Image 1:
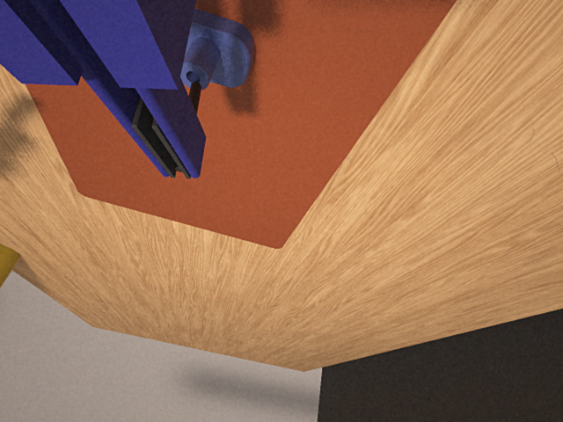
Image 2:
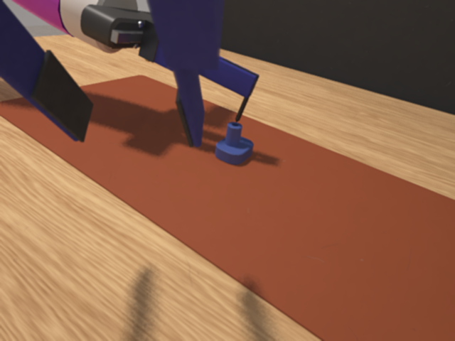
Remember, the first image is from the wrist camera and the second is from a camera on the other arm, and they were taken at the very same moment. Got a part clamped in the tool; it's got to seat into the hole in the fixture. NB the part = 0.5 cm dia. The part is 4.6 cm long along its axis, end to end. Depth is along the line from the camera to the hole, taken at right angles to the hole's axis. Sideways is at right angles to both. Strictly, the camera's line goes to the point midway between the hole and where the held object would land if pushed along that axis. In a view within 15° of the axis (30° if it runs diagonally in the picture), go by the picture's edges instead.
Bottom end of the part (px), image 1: (197,81)
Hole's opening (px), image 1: (193,77)
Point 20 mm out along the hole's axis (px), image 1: (178,106)
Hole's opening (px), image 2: (235,125)
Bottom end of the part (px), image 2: (236,122)
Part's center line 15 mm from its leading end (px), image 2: (242,108)
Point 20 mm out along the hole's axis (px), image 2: (238,105)
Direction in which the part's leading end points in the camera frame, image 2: [-0.36, 0.79, 0.50]
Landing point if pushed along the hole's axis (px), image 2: (235,124)
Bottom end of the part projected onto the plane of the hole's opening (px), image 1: (198,78)
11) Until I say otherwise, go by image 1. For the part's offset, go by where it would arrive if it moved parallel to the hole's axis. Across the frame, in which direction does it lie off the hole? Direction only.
right
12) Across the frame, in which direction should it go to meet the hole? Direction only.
left
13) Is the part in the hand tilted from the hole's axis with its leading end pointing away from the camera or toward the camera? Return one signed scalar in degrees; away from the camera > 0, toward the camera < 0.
-7
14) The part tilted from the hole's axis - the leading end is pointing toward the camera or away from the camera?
Toward
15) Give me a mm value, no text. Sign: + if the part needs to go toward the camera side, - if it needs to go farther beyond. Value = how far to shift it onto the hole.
-1
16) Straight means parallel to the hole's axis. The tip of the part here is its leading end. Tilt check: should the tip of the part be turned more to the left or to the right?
right
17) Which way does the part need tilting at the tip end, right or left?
Right
